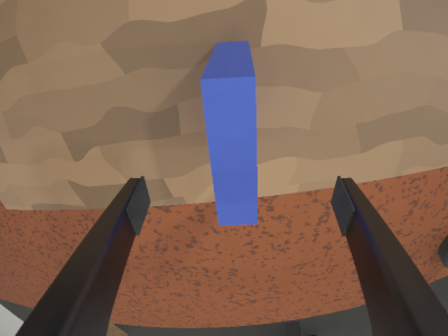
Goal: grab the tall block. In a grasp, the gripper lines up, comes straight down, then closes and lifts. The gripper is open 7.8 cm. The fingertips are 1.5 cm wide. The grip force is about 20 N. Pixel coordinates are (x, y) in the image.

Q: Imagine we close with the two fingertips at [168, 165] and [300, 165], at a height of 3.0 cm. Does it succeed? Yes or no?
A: Yes
